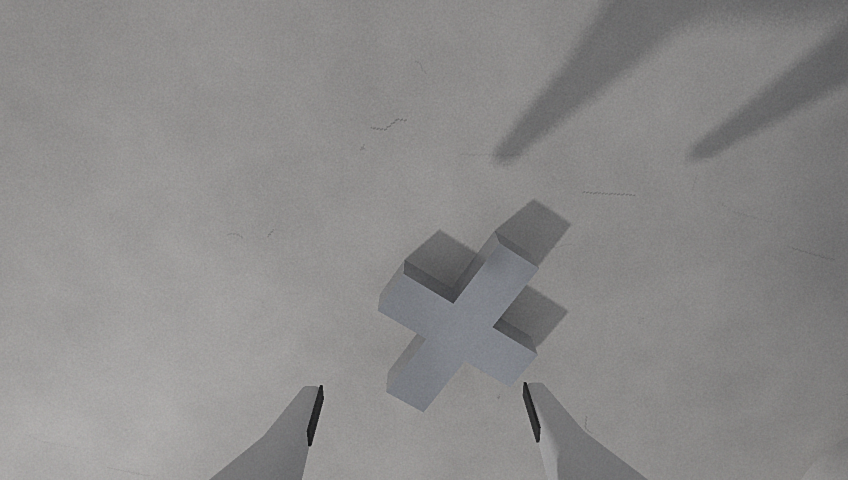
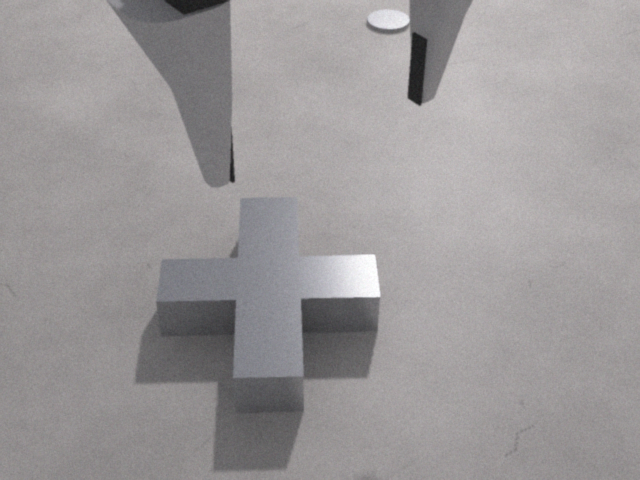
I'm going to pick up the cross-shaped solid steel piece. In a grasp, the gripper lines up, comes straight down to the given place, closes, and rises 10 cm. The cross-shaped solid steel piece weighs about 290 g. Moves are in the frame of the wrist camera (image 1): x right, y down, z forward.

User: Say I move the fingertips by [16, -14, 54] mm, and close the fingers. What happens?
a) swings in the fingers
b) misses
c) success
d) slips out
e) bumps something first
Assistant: c

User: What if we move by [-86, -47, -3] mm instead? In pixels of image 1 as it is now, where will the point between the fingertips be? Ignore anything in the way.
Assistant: [145, 241]

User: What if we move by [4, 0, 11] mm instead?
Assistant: [434, 380]

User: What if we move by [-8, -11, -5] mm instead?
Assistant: [396, 359]

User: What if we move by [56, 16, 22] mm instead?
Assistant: [580, 418]

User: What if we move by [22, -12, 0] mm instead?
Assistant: [492, 350]

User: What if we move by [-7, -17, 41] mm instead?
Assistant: [405, 317]
